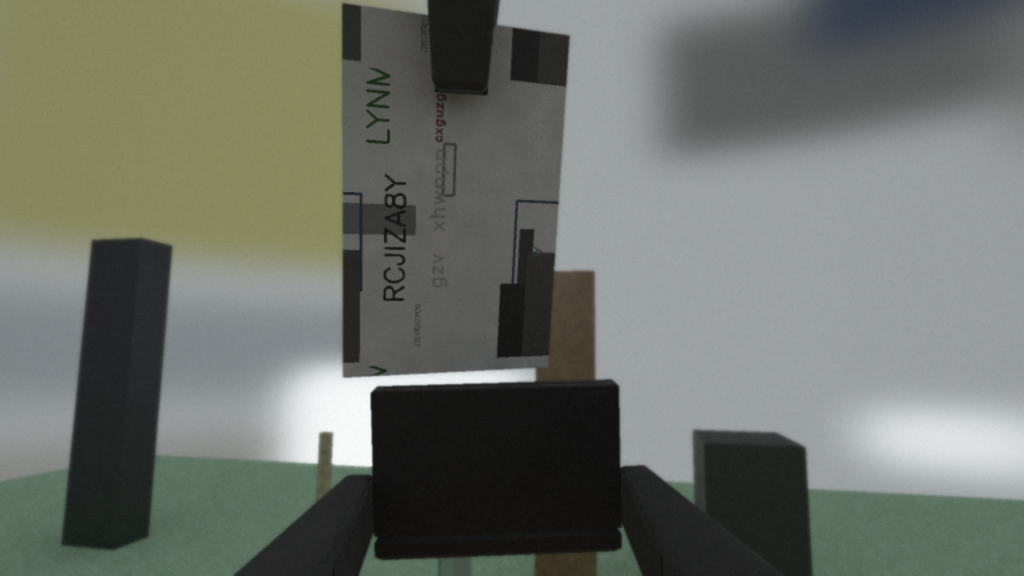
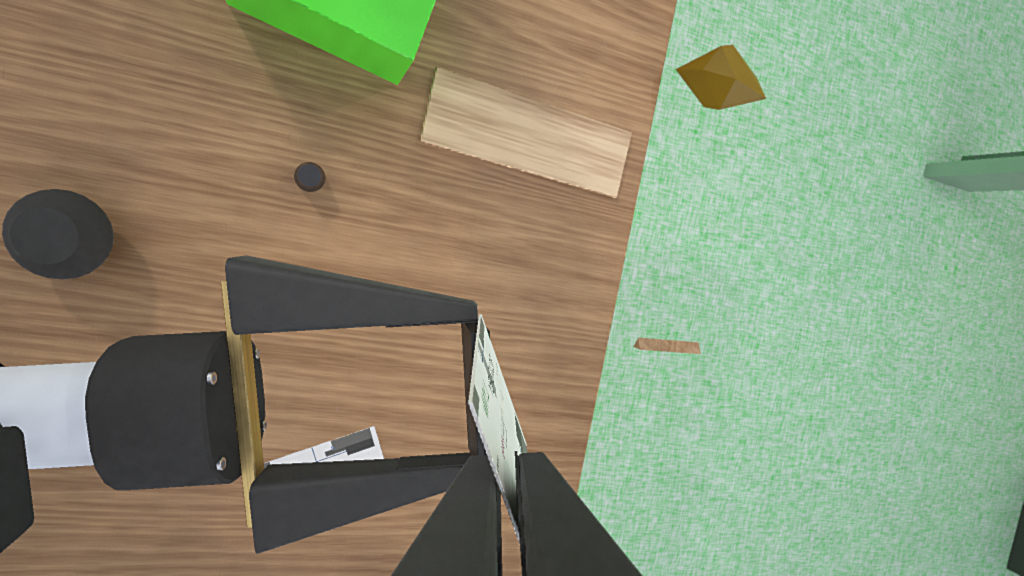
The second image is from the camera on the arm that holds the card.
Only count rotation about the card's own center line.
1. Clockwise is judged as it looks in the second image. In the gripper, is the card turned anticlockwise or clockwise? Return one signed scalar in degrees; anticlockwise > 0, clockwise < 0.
16
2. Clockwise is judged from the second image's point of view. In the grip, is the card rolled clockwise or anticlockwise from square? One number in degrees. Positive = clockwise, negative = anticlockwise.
-16
